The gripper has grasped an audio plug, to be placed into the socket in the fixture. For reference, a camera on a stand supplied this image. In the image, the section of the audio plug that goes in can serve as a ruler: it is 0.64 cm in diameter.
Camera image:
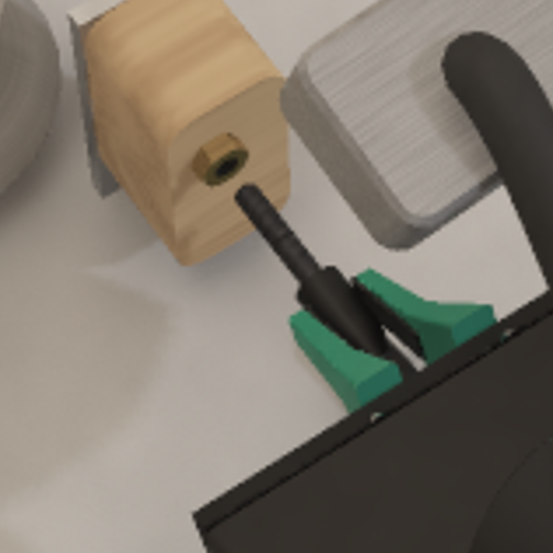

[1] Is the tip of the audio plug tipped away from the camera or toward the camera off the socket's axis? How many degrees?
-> 0.0°
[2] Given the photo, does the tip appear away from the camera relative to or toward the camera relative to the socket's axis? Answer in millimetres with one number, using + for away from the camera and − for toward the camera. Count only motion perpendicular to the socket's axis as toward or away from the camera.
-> -0.1
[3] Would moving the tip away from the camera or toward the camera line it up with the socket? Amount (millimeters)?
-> Away, 0.1 mm
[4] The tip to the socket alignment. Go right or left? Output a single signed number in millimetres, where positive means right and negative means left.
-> 0.0
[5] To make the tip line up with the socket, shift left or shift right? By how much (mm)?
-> 0.0 mm
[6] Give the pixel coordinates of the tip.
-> (243, 189)
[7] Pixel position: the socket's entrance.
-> (226, 167)
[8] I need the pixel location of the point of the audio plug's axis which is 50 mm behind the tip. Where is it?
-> (367, 348)
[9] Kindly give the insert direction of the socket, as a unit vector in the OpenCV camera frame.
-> [-0.55, -0.70, 0.46]
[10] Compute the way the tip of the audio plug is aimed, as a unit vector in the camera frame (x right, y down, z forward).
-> [-0.55, -0.70, 0.46]
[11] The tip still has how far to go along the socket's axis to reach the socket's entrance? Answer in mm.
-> 7.2 mm
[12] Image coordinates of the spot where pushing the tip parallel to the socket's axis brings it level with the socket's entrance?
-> (226, 167)
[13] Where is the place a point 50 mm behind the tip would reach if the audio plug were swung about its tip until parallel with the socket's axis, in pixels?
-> (366, 349)
